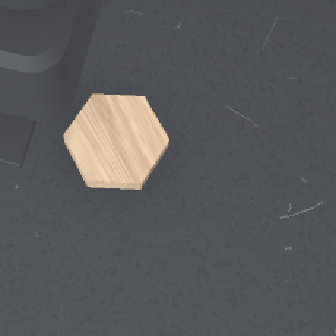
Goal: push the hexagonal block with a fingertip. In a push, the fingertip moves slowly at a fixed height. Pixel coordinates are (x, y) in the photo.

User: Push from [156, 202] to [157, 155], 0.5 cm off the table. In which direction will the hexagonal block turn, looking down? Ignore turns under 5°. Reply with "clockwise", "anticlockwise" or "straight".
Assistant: anticlockwise
